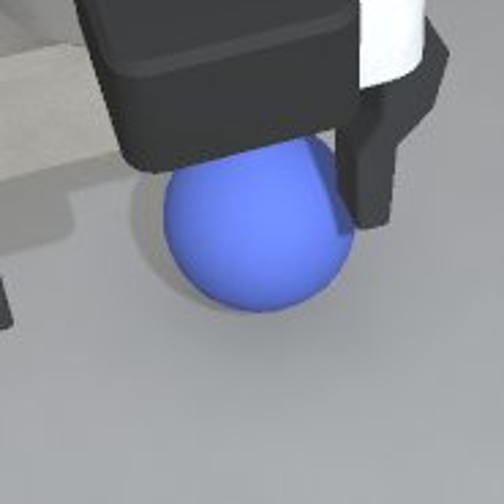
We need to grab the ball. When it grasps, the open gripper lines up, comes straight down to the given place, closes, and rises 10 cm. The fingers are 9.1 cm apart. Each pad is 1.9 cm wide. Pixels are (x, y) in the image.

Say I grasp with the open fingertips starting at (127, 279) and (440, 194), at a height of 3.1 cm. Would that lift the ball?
Yes.
